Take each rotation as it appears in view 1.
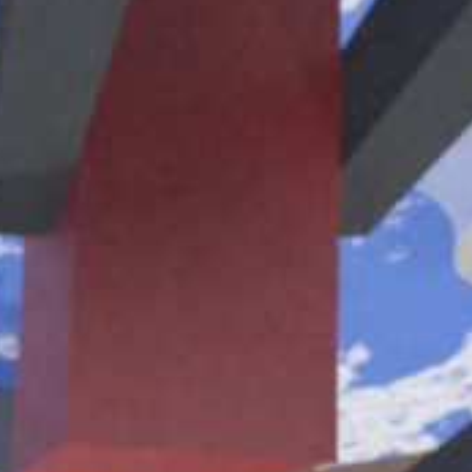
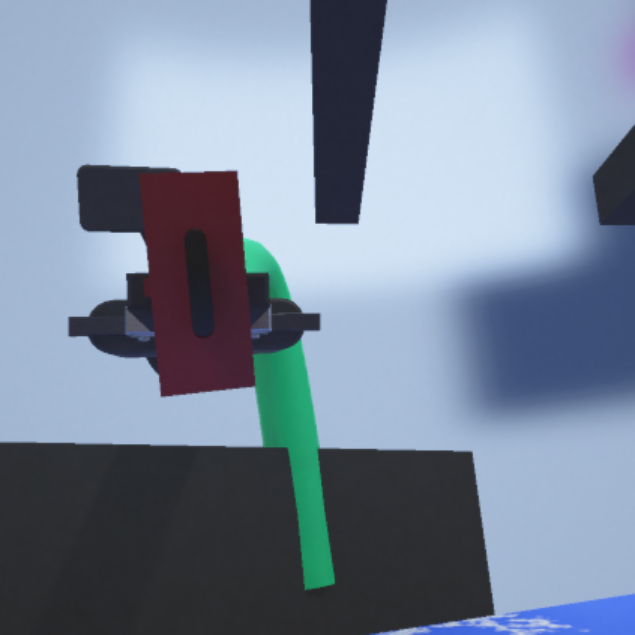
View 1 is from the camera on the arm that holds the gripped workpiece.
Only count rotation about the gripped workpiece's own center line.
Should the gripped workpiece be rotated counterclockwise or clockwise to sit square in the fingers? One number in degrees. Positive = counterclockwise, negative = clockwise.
4
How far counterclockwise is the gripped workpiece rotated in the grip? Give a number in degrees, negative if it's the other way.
-4
